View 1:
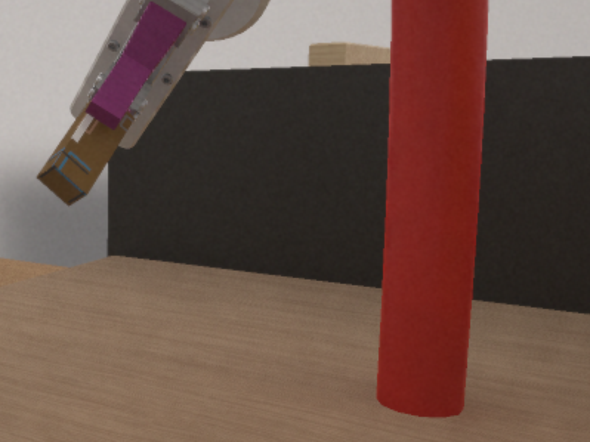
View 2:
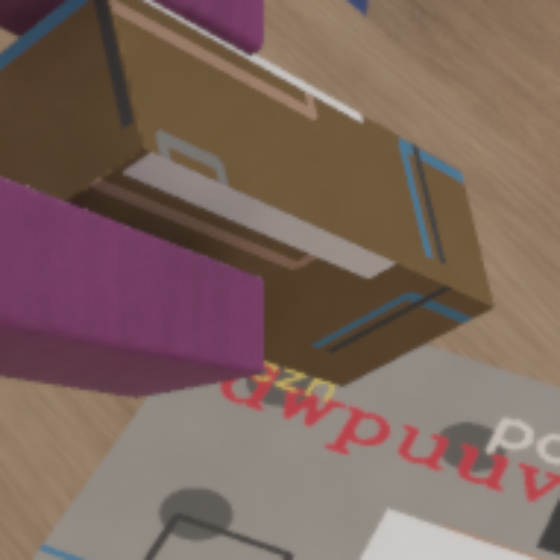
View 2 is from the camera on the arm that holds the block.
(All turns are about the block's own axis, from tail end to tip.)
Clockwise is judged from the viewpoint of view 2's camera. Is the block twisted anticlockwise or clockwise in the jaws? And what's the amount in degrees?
15.7° anticlockwise
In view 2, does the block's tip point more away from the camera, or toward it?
Away
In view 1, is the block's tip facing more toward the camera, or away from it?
Toward
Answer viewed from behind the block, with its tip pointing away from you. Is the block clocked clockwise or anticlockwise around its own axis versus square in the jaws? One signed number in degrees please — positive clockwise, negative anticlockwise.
-15.7
